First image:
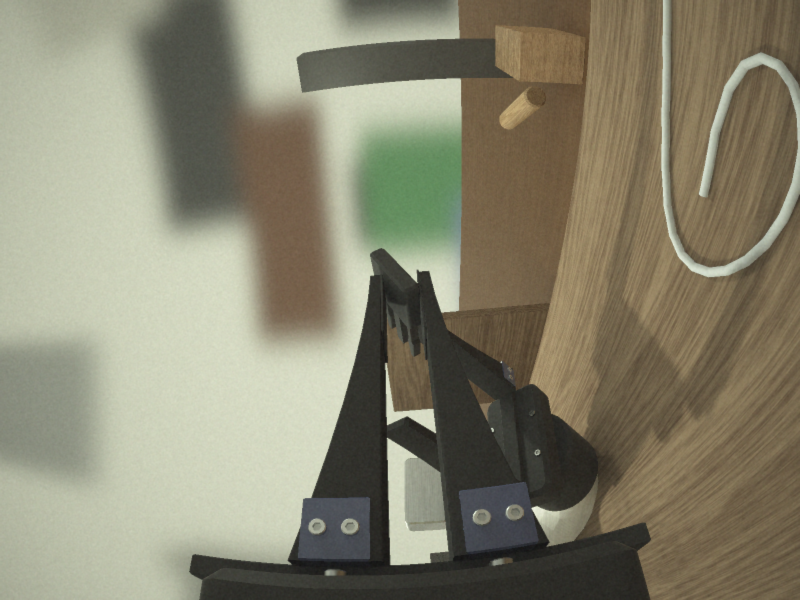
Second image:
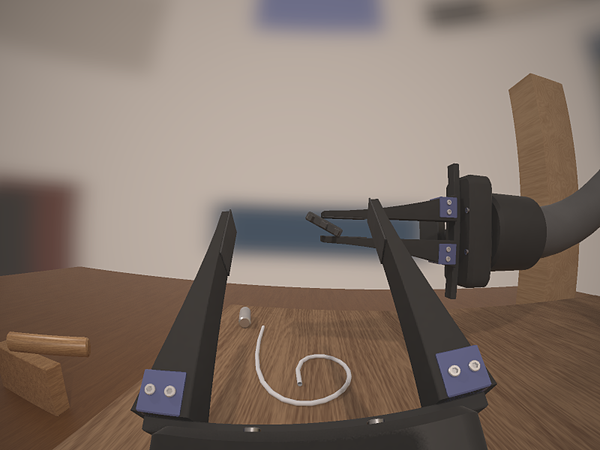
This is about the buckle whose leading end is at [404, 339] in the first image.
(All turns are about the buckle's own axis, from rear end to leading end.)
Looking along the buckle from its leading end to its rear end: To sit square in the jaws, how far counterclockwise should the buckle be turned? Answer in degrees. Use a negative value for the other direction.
+27
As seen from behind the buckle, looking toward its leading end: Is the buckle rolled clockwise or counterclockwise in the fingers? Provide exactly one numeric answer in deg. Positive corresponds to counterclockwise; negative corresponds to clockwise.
+27
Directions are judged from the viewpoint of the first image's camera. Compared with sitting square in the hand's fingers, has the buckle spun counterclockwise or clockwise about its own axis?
Counterclockwise
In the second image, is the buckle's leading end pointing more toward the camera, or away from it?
Toward
